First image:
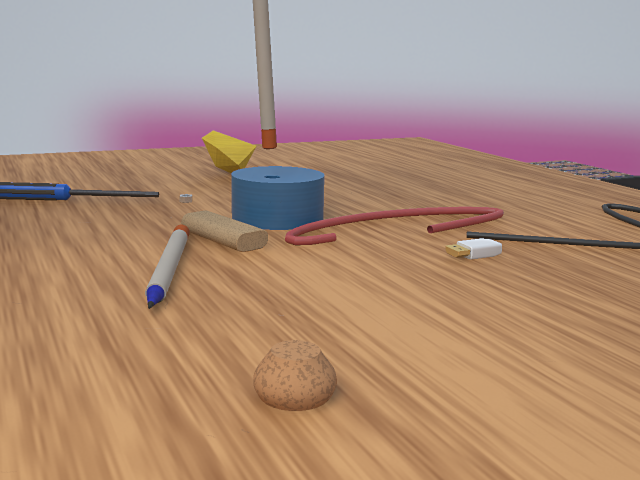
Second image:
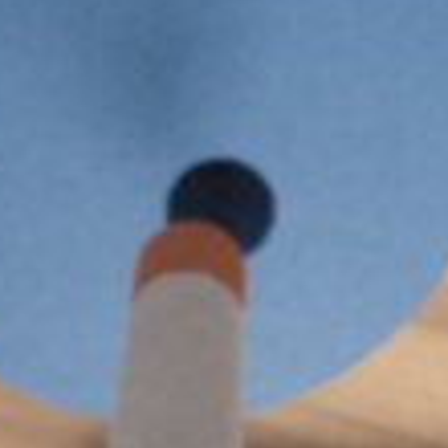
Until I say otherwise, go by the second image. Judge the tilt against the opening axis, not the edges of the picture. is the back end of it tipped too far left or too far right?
left
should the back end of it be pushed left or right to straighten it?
right
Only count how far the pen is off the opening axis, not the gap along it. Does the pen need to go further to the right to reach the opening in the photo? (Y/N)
Y
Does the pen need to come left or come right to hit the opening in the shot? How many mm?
Right, 3.2 mm
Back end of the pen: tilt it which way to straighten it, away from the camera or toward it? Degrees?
Toward the camera, 2.9°
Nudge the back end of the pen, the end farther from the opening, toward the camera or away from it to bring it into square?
Toward the camera
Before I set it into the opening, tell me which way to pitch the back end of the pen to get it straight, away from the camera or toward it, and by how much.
Toward the camera by 2.9°
